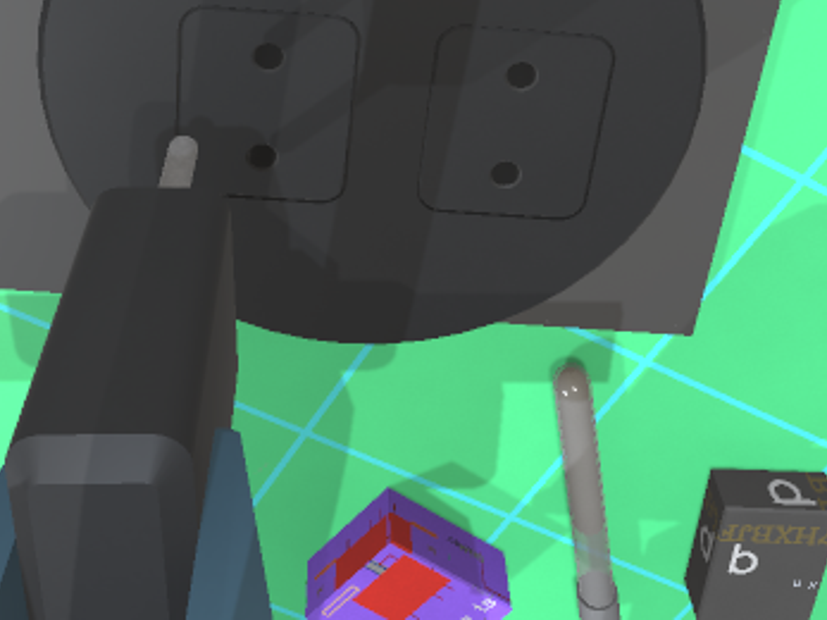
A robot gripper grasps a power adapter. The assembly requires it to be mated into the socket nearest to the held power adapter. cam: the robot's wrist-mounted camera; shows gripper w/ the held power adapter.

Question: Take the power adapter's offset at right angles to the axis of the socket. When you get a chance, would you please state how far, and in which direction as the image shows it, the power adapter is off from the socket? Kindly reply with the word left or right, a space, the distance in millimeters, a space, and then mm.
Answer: left 9.4 mm
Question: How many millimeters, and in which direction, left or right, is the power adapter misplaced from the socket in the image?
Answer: 9.4 mm, left
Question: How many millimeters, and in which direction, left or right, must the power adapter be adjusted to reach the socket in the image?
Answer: 9.4 mm, right
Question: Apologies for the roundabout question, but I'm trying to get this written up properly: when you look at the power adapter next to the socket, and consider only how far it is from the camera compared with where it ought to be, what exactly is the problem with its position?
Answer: It's too far from the camera
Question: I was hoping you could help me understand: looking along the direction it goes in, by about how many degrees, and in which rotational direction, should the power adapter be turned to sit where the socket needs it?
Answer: 5° clockwise
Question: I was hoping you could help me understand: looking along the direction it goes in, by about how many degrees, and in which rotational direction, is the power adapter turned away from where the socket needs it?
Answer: 5° counterclockwise
